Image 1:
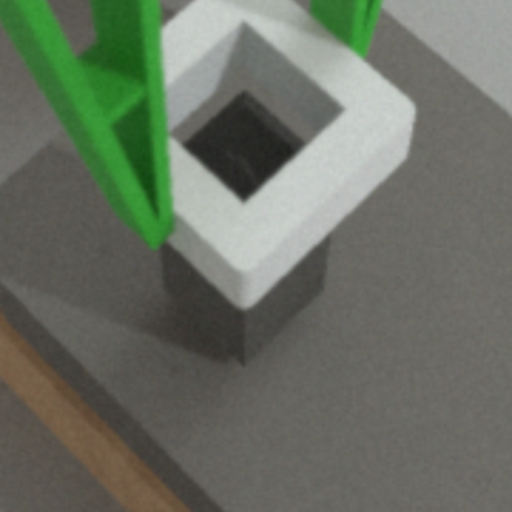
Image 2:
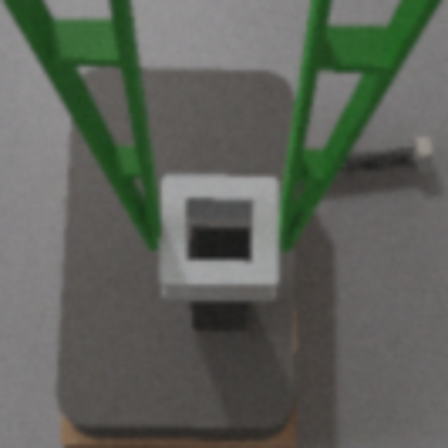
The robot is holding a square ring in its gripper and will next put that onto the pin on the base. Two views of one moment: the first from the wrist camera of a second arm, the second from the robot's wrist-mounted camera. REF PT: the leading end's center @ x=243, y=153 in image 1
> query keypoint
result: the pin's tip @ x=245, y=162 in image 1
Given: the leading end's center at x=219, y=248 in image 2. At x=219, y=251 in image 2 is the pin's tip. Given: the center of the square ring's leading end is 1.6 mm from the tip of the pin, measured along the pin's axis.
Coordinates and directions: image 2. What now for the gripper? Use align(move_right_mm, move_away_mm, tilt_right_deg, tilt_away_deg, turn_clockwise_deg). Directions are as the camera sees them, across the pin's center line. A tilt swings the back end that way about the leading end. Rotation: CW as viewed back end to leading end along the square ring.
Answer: align(0.0, 0.2, 0, 0, 0)
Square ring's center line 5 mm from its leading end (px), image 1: x=243, y=129
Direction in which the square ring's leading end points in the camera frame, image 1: [0.00, 0.52, 0.85]
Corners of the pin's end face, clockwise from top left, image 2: x=199, y=231, x=240, y=232, x=240, y=270, x=198, y=270
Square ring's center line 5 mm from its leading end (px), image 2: x=219, y=238
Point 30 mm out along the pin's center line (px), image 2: x=219, y=179
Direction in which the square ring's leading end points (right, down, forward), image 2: [-0.02, 0.21, 0.98]
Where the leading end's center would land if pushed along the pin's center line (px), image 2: x=219, y=252
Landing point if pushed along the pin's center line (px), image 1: x=243, y=160

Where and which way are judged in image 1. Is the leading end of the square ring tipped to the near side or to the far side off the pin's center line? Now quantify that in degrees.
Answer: Near side, 0.1°
